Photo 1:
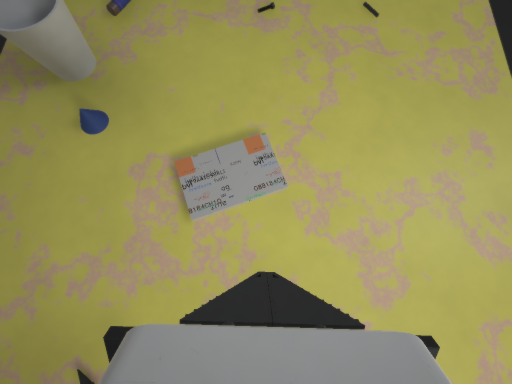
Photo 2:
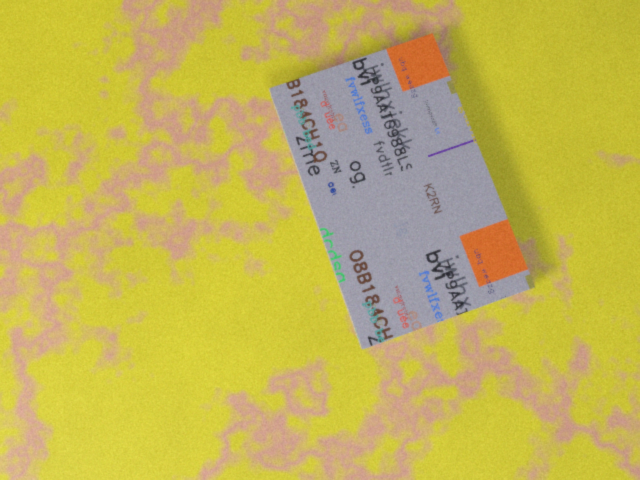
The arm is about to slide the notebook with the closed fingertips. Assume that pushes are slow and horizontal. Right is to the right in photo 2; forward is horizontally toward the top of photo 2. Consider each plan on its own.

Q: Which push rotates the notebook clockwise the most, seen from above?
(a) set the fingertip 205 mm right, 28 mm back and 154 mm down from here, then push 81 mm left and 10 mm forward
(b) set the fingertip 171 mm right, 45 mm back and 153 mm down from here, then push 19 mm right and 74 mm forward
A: (a)

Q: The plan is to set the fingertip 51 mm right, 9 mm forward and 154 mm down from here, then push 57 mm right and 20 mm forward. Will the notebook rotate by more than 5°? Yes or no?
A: No

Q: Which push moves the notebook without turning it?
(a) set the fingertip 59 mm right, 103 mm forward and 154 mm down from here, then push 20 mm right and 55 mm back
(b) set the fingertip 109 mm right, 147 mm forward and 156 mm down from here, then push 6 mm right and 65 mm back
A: (b)
